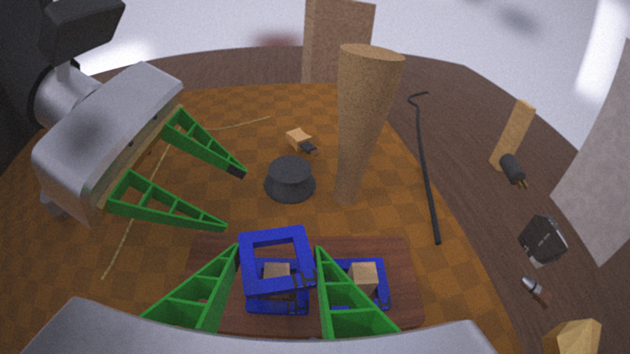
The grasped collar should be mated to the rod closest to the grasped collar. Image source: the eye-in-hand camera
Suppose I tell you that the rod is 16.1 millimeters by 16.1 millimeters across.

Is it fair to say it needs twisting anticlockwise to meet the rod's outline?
No

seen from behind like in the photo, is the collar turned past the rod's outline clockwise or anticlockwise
anticlockwise

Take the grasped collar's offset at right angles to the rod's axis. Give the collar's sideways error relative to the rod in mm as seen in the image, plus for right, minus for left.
+1.0 mm

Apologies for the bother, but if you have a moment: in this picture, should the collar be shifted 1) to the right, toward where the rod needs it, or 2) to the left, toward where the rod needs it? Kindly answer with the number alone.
2

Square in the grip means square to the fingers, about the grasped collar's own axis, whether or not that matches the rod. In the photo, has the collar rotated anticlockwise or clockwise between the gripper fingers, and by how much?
It has rotated 12.7° anticlockwise between the fingers.

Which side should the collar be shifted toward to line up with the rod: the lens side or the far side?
the lens side
